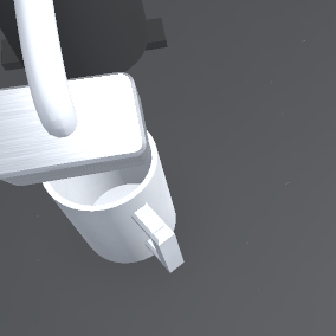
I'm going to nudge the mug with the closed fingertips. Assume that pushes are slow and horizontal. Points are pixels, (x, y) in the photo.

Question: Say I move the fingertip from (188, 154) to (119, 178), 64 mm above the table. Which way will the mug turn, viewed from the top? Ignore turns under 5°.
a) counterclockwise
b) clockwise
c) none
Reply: c

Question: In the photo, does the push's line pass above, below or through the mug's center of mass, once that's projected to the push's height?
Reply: Through it

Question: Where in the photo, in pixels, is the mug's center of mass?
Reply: (124, 204)

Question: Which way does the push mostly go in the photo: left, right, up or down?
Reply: left
